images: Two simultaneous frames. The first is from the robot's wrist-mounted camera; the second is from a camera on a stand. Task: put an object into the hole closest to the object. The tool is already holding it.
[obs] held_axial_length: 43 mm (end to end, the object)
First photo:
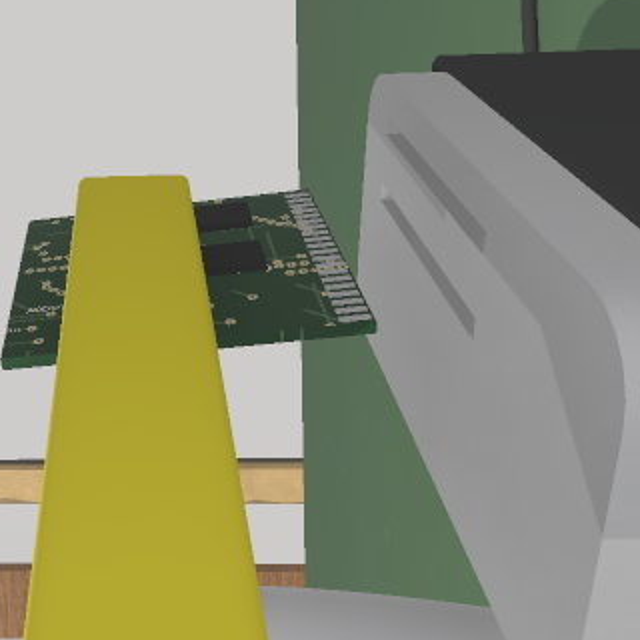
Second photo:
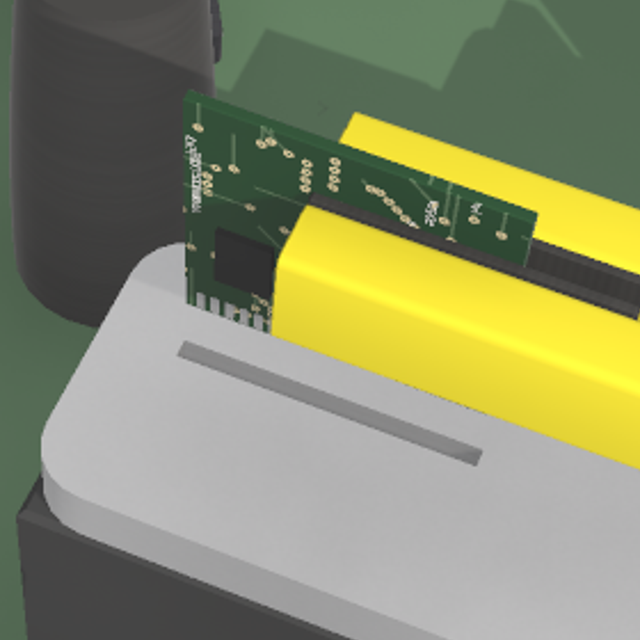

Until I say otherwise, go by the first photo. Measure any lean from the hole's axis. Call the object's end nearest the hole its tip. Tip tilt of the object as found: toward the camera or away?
As found, the tip is tilted 2° toward the camera.
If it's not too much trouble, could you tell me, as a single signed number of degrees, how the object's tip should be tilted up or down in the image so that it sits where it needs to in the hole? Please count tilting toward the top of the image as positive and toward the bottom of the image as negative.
-5°
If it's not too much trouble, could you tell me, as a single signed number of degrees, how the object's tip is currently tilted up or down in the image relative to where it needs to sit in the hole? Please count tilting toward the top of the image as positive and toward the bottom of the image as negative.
+5°
